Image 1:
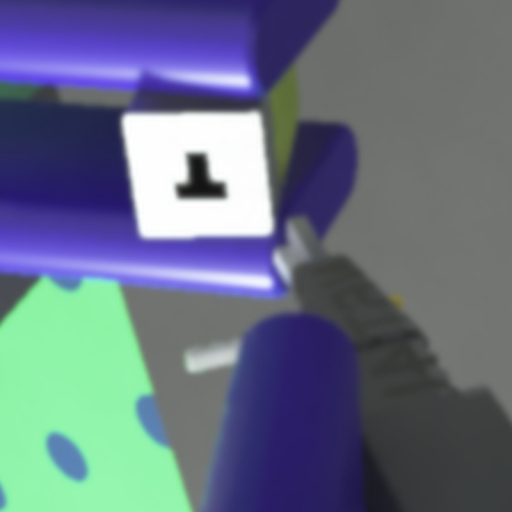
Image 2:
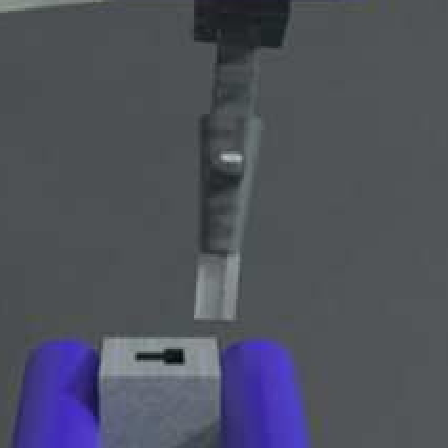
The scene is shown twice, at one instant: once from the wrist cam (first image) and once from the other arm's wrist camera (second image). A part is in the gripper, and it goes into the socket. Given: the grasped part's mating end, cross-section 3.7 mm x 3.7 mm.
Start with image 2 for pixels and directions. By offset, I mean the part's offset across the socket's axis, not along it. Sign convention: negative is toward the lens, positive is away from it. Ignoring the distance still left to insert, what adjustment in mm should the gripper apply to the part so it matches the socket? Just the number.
-7.4

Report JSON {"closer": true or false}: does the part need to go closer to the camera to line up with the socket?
{"closer": true}

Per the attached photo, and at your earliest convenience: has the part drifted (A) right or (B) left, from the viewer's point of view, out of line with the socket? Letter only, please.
A

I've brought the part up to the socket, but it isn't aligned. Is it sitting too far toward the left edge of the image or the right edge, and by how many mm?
The right edge, 4.9 mm

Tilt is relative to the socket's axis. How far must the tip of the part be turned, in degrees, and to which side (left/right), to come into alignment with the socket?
4 degrees, right

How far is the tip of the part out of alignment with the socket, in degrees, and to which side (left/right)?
4 degrees, left

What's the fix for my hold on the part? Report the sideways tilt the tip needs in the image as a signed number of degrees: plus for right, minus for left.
4°

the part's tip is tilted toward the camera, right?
yes

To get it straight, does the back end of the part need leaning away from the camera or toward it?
Toward the camera
